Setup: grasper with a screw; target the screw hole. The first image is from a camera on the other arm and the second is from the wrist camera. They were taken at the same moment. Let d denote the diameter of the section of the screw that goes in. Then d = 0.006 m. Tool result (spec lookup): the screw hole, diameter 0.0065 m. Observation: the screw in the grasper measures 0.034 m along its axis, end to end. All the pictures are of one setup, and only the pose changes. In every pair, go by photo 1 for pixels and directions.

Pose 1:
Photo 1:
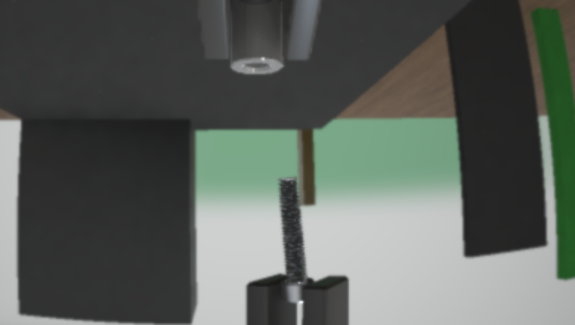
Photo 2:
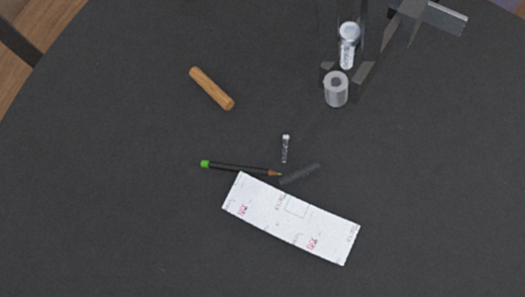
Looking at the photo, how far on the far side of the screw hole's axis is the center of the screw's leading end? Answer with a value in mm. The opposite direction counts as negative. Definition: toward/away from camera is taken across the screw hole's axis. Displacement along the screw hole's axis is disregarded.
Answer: 3.7
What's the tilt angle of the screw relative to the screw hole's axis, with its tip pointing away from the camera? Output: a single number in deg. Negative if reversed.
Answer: -6
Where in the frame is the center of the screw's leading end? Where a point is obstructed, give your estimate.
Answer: (287, 177)
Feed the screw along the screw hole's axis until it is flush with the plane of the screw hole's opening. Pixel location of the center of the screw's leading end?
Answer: (285, 70)

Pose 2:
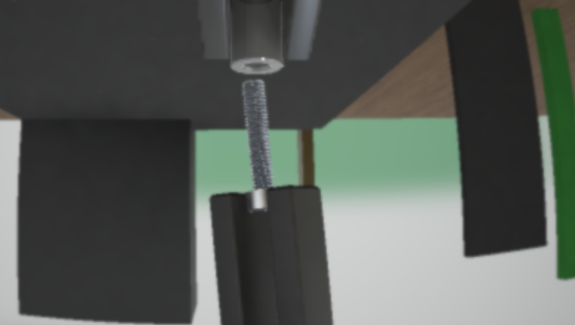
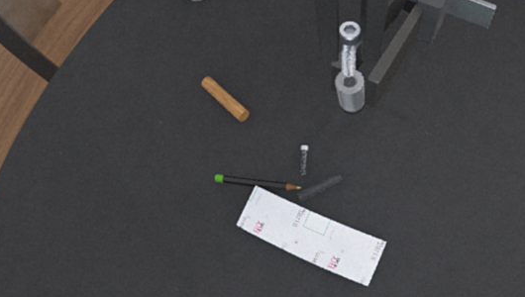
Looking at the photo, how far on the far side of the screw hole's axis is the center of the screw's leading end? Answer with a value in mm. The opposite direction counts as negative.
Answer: -2.0
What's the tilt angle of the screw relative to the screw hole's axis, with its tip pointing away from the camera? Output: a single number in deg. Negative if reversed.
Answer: 1
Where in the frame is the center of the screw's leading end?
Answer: (252, 82)
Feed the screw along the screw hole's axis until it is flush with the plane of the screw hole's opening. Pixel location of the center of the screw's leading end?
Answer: (252, 65)

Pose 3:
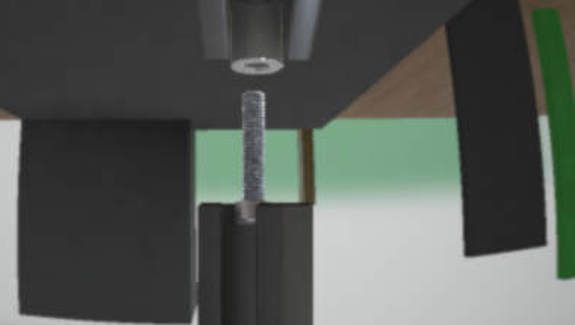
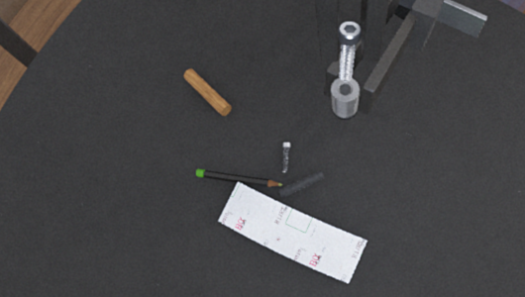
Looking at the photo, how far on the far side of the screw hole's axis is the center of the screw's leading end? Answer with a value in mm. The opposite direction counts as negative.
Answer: -1.9
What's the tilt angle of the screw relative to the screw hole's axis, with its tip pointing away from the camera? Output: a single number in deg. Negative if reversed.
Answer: 6
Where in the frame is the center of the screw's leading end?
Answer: (253, 94)
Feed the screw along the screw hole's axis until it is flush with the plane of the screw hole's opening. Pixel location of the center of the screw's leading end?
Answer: (253, 65)

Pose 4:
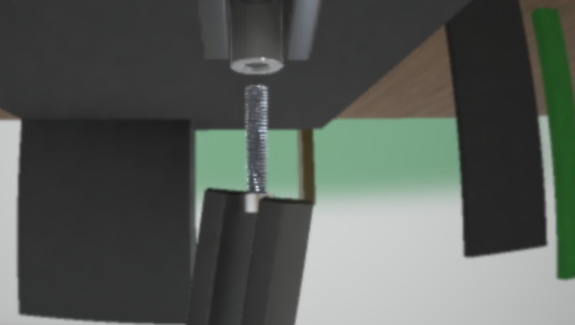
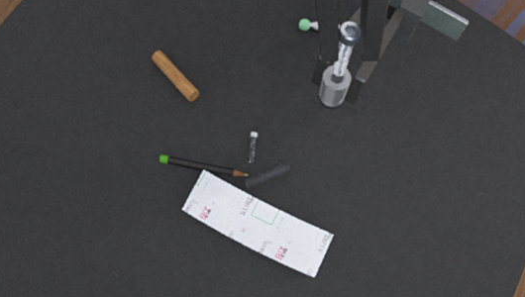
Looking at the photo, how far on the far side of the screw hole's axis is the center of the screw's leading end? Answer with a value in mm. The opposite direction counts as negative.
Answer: 0.1
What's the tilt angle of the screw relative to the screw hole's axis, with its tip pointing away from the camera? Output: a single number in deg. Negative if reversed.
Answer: 0
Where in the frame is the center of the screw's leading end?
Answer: (256, 87)
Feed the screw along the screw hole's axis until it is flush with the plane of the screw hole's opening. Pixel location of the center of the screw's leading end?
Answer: (256, 67)

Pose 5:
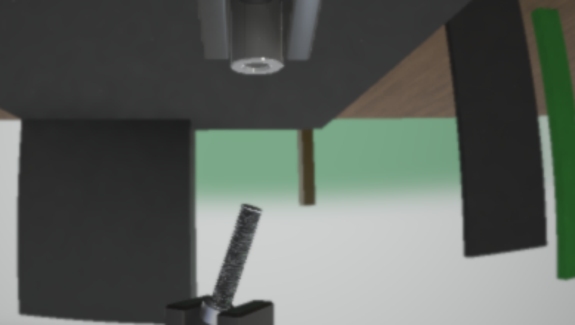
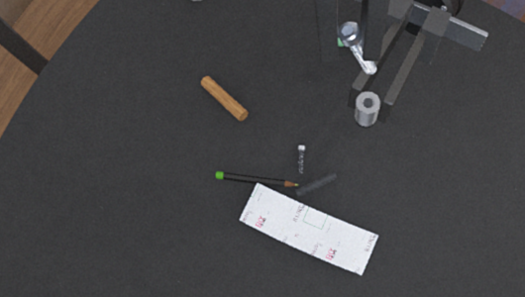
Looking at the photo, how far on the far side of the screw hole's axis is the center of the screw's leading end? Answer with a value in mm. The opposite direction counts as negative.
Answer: 0.4
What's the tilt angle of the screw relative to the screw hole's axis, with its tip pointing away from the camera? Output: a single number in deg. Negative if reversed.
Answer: -10
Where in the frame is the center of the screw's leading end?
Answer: (252, 207)
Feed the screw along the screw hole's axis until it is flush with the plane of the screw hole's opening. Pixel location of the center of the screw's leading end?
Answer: (251, 67)
